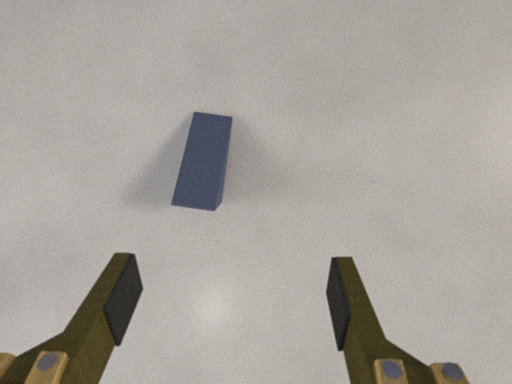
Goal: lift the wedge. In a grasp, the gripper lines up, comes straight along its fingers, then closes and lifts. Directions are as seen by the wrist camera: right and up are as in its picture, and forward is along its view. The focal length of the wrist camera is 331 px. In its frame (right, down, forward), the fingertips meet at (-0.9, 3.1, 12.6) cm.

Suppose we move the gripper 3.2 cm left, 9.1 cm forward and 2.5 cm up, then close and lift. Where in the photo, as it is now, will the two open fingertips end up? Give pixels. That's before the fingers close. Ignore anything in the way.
(138, 200) and (248, 202)

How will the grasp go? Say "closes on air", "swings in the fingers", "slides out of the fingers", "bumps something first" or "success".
success

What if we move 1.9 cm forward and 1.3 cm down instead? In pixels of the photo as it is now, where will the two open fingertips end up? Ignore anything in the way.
(154, 289) and (318, 293)

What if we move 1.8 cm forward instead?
(153, 261) and (319, 264)

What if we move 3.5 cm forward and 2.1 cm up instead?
(165, 211) and (313, 213)

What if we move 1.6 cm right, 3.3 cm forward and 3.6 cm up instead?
(197, 180) and (347, 182)
